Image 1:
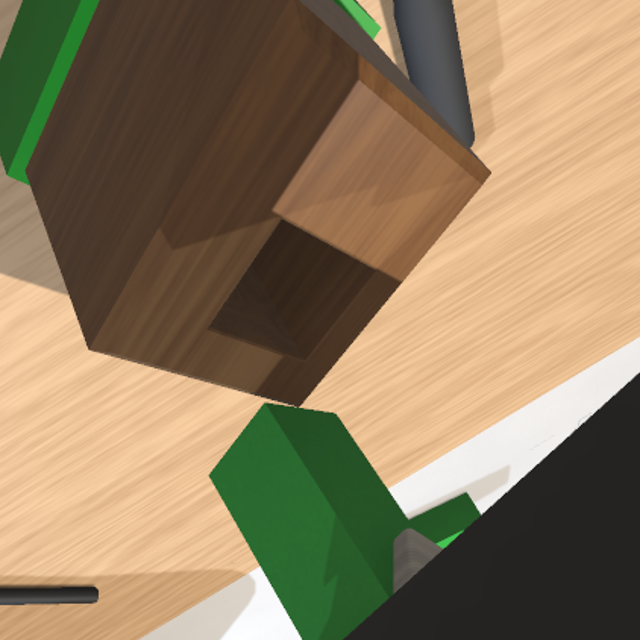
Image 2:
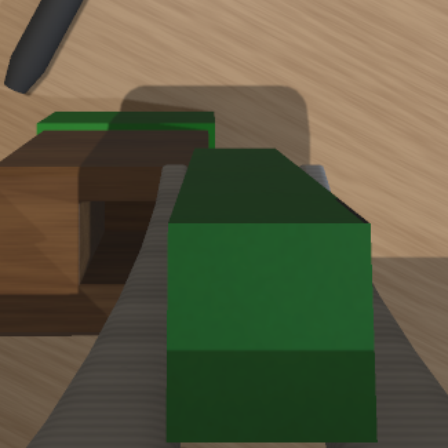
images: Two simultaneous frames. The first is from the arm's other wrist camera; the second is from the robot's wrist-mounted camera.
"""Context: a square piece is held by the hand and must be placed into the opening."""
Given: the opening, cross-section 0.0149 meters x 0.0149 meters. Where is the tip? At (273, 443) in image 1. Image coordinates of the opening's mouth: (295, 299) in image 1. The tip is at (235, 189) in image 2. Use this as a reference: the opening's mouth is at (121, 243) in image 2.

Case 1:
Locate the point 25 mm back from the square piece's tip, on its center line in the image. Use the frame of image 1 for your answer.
(364, 587)

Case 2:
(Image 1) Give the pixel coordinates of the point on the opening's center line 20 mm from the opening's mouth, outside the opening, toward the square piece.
(367, 423)

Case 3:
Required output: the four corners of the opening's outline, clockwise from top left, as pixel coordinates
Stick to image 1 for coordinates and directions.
(282, 220), (377, 271), (305, 361), (209, 328)

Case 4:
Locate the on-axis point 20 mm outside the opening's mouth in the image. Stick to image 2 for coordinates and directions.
(102, 293)

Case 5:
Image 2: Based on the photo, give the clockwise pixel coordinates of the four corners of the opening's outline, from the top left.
(79, 202), (162, 201), (162, 284), (79, 284)

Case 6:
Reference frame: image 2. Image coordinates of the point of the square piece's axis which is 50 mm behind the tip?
(254, 266)

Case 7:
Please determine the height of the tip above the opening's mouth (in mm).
2.2 mm

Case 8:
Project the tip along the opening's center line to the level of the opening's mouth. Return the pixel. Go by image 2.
(234, 185)

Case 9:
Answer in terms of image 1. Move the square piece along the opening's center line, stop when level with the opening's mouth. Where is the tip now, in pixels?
(268, 432)

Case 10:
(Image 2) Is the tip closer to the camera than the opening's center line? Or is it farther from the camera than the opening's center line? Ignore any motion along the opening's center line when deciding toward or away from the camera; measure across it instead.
Closer

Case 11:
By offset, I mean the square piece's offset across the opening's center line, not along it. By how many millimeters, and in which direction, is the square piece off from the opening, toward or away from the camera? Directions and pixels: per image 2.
13.0 mm toward the camera

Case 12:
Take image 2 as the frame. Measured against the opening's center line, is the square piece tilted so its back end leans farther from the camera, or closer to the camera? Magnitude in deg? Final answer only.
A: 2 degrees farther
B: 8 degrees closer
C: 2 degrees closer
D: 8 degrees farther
B

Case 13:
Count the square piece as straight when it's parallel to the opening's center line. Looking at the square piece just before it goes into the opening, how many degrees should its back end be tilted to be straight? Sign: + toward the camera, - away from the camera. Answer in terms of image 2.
-8°

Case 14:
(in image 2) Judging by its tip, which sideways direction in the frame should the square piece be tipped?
Left

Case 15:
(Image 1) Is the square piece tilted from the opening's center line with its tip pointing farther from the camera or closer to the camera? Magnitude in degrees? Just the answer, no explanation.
Closer, 6 degrees

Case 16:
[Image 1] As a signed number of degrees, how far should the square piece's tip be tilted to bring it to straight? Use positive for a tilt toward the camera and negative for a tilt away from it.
-6°

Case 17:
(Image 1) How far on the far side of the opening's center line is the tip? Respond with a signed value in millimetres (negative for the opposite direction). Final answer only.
20.0

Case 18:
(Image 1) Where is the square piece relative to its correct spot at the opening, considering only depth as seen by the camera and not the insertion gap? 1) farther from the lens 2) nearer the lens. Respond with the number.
1
